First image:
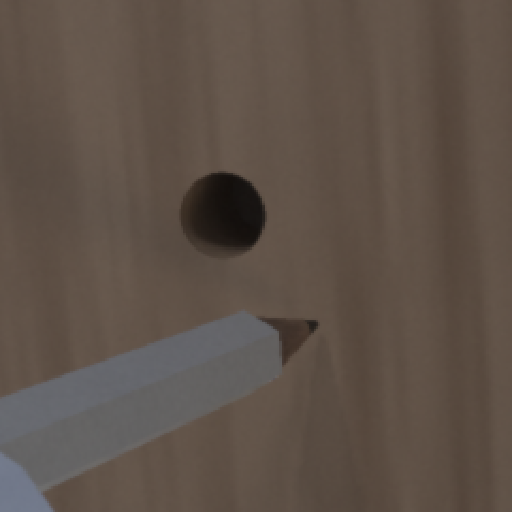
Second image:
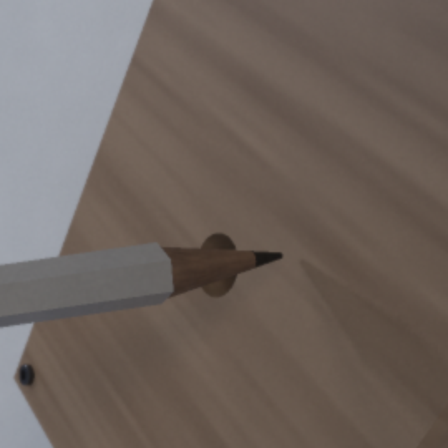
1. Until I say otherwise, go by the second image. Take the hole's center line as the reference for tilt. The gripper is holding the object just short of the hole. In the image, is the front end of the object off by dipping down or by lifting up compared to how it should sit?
up

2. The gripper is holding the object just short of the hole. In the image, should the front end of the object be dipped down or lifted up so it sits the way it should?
down

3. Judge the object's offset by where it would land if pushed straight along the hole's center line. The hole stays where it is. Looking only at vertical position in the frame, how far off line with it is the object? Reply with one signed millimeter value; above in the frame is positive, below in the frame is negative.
+1.4 mm

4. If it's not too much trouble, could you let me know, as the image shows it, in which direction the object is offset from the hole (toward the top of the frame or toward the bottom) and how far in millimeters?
Toward the top of the frame, 1.4 mm

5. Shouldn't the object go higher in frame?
No

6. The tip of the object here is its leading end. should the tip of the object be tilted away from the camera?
yes

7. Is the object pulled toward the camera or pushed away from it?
pulled

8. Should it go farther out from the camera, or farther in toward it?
Farther out from the camera, 14.5 mm.

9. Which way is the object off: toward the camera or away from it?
Toward the camera, 14.5 mm.
